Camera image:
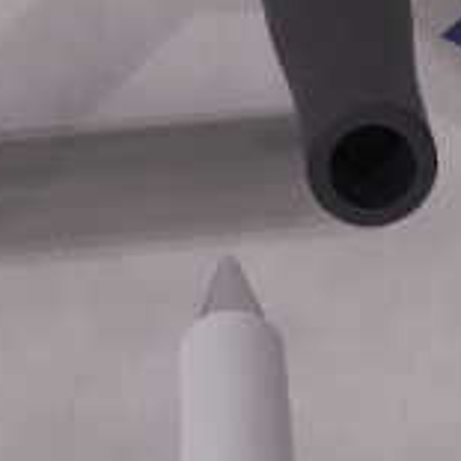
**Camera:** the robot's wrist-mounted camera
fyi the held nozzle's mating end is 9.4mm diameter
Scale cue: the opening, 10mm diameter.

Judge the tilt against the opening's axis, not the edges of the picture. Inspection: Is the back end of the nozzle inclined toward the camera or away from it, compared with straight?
The back end is inclined 9° away from the camera.
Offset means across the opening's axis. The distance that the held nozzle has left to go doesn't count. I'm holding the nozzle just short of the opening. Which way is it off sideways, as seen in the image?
Left.
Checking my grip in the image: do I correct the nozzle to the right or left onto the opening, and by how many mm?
Right, 17.5 mm
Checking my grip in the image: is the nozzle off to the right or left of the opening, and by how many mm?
Left, 17.5 mm
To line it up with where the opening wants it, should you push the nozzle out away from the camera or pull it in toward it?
Pull in
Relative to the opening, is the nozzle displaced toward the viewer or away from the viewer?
Away from the viewer
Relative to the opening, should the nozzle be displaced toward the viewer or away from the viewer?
Toward the viewer
